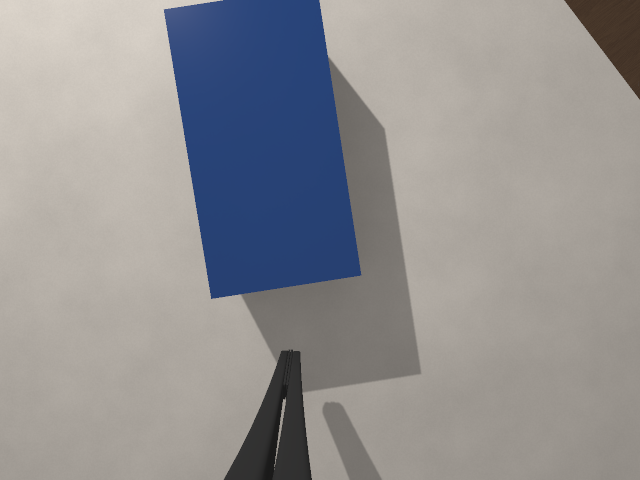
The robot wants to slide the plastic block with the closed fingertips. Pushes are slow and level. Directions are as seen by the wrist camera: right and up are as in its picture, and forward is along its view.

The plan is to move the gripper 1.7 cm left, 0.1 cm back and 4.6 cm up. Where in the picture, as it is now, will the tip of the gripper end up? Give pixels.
(250, 247)

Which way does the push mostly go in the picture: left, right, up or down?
up

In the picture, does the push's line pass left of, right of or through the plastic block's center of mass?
Left of it

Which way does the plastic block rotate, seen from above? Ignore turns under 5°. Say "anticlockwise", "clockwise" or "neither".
clockwise

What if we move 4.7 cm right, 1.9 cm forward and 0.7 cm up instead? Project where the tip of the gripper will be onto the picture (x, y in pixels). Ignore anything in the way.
(390, 328)

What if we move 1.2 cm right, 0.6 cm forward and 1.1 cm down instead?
(319, 375)

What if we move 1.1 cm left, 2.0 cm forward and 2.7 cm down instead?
(272, 397)

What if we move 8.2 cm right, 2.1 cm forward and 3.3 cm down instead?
(462, 408)

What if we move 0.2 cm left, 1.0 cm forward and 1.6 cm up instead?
(288, 313)
